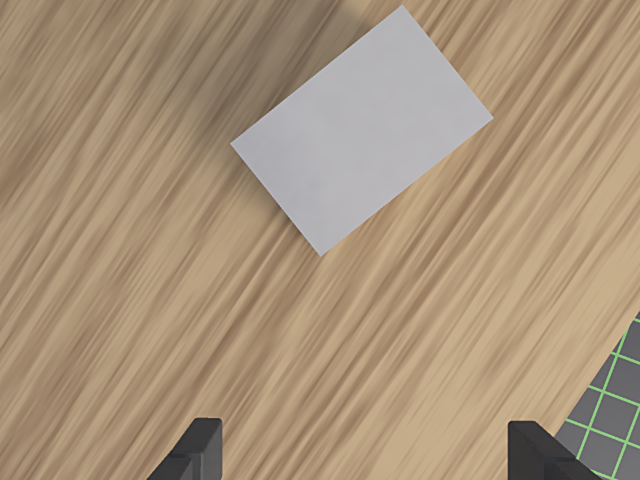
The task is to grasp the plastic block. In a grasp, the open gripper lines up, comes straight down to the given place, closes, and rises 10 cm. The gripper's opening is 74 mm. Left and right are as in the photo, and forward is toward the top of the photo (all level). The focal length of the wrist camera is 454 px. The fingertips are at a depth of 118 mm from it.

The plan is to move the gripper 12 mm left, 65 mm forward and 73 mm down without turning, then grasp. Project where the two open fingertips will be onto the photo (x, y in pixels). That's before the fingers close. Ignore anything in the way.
(232, 213) and (408, 214)

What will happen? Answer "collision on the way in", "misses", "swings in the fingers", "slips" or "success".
slips

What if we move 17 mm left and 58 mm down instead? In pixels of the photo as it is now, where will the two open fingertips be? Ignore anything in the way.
(214, 378) and (404, 380)

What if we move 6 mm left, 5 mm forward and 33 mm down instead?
(227, 389) and (449, 391)

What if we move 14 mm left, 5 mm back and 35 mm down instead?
(206, 414) and (425, 416)

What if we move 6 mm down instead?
(227, 436) and (497, 439)

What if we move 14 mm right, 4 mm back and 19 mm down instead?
(283, 431) and (529, 434)

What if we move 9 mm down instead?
(229, 434) and (494, 436)

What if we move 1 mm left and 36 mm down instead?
(243, 399) and (461, 401)
